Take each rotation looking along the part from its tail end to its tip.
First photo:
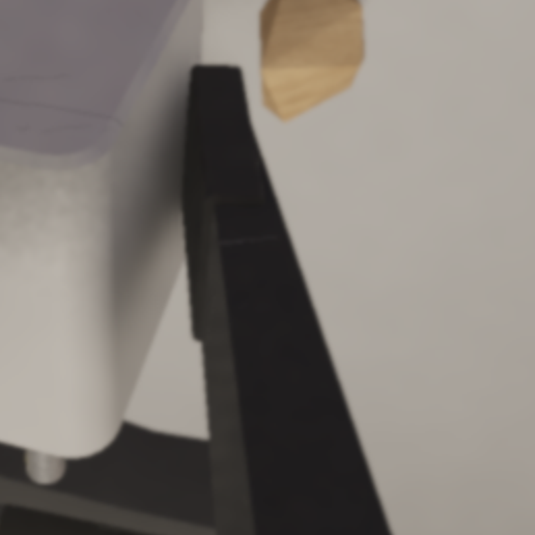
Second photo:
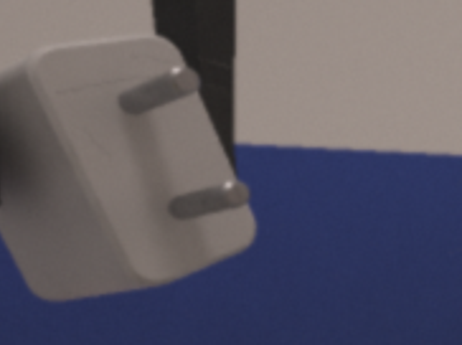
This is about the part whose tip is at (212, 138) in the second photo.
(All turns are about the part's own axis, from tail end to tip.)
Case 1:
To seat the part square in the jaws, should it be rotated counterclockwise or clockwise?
counterclockwise
